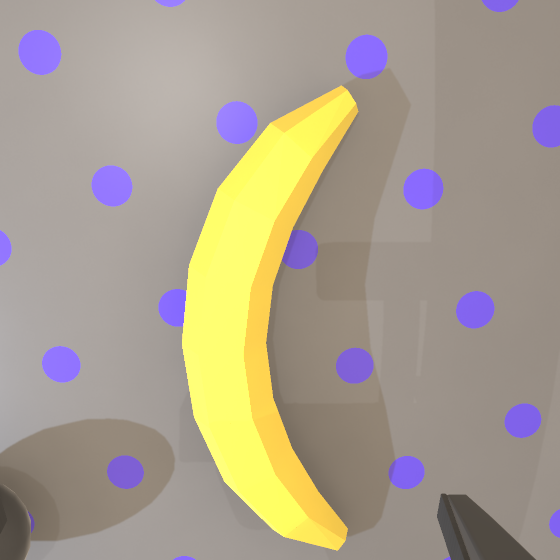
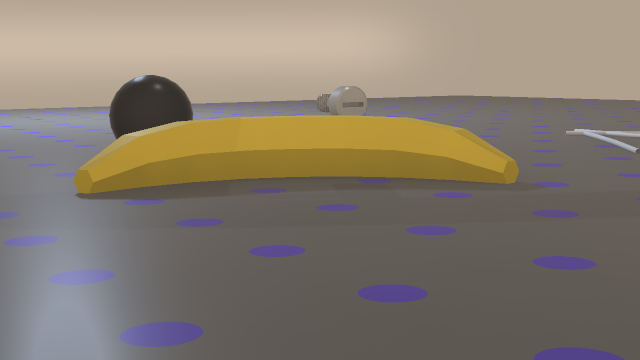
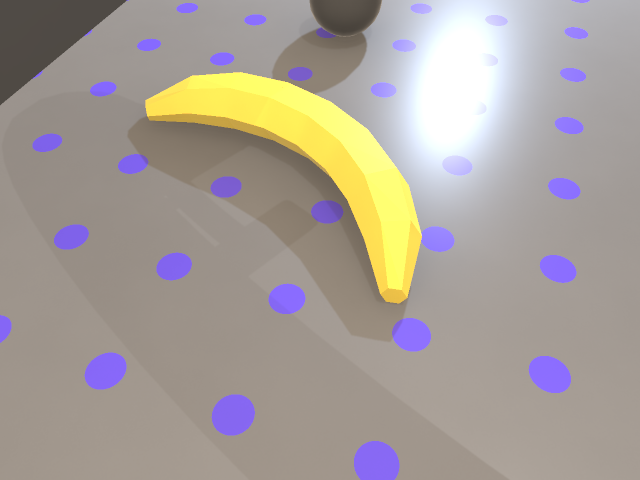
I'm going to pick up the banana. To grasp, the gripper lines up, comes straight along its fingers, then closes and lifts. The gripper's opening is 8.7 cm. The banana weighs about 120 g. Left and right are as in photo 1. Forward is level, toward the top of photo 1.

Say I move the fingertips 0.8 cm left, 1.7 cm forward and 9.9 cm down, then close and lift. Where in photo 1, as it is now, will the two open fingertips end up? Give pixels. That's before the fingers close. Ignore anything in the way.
(105, 307) and (340, 307)

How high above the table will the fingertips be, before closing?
3.5 cm

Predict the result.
The fingers miss it, and close on air.

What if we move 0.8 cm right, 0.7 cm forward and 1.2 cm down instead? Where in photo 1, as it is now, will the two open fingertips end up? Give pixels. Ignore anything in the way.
(63, 444) and (459, 441)

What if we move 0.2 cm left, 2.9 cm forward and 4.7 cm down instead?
(69, 307) and (386, 306)

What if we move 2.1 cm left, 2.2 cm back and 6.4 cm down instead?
(38, 450) and (310, 448)
